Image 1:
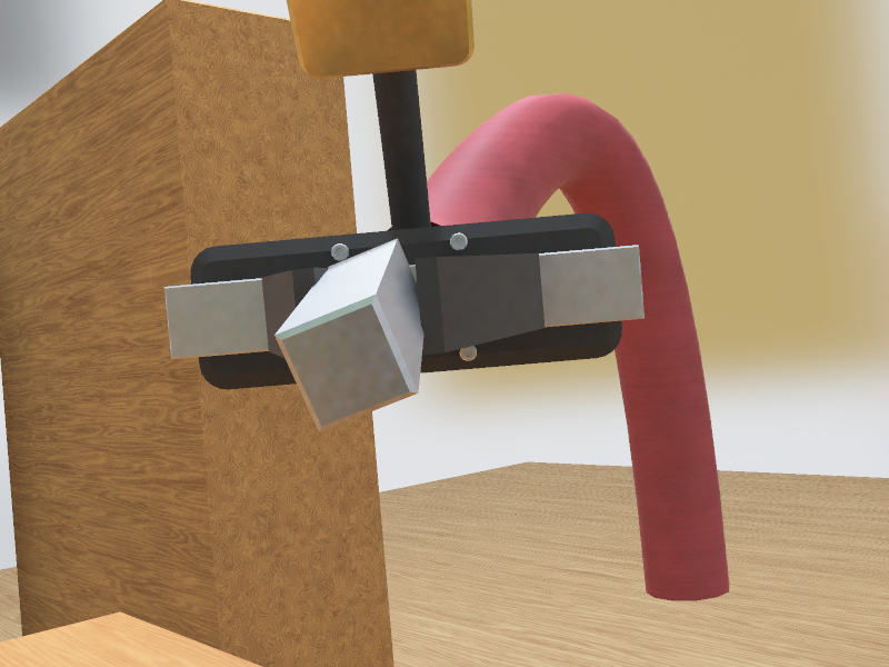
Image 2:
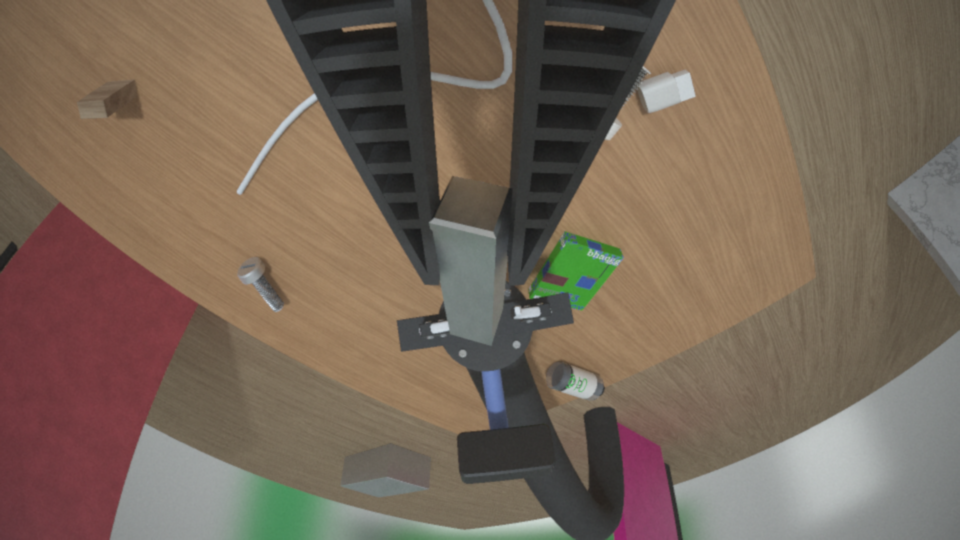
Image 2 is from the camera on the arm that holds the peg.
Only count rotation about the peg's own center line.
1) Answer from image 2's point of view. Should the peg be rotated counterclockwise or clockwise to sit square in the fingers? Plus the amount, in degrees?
17° counterclockwise

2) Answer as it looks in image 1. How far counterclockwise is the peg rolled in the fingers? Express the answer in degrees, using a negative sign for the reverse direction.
17

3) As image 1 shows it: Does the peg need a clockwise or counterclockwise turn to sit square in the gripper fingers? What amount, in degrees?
17° clockwise

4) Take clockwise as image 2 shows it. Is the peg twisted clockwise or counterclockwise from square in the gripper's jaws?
clockwise
